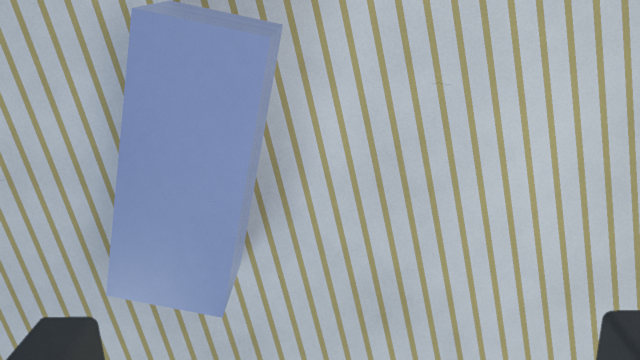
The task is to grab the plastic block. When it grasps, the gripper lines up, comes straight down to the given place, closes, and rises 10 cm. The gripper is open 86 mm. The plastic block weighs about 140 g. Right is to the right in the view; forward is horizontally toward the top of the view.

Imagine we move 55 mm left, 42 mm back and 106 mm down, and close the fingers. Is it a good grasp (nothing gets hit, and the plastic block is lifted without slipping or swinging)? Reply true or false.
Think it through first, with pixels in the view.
Open fingertips: (79, 267) and (309, 263)
Their height above the table: 22 mm
Way in: clear.
The fingers overlap it by 19 mm from their tips.
Width at the pads: 42 mm
Once gripped, the pads press on it about 5° from head-on.
Weight: about 140 g
Center of mass: (196, 157), 44 mm horizontally from the middle of where it's gripped
The pads can hold that.
Answer: true
